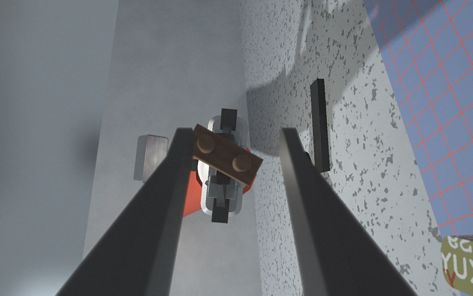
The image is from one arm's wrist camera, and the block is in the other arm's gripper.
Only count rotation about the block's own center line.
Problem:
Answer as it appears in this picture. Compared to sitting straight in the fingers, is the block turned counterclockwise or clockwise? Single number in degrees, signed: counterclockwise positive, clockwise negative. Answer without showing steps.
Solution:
-23
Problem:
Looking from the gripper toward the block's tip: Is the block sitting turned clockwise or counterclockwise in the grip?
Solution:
Counterclockwise
